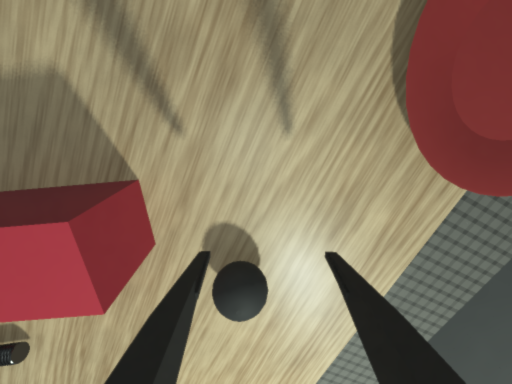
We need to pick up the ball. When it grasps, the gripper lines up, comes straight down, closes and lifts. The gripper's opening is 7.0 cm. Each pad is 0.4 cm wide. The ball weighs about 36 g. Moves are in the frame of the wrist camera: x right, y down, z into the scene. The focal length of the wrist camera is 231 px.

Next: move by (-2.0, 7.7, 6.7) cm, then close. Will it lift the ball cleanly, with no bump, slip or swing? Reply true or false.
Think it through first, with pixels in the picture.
Open fingertips: (202, 318) and (280, 318)
Their height above the table: 2.8 cm
Way in: clear.
Between the pads: nothing. They close 0.3 cm to the side of it.
Answer: false

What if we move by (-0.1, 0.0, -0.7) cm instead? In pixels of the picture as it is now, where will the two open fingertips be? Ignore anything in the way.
(207, 256) and (327, 257)

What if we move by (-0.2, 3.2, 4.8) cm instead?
(220, 277) and (305, 277)
